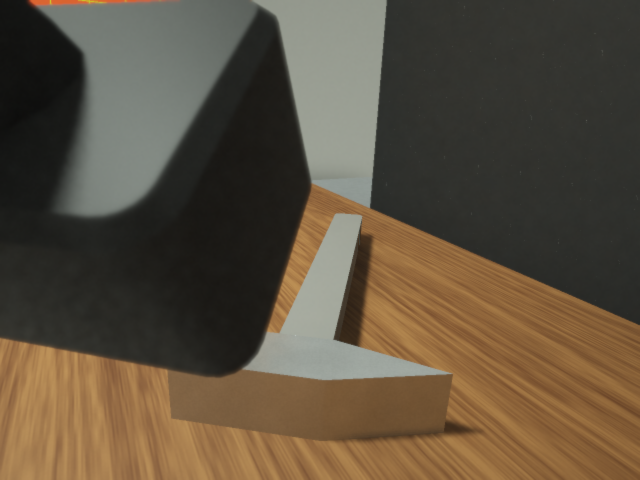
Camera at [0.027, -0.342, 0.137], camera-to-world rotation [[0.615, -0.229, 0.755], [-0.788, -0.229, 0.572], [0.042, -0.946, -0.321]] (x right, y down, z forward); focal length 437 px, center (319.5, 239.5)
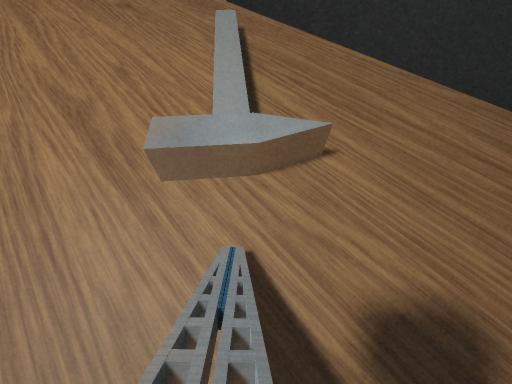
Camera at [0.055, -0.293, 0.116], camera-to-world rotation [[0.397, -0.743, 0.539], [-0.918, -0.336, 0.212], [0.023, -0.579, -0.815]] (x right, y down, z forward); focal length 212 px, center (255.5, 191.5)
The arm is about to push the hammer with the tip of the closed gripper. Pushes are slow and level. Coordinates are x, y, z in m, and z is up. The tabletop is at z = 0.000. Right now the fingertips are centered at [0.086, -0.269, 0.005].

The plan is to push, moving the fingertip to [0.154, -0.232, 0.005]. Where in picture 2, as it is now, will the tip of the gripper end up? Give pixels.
[229, 151]

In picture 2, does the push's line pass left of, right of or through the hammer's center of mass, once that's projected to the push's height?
Through it

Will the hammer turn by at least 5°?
No
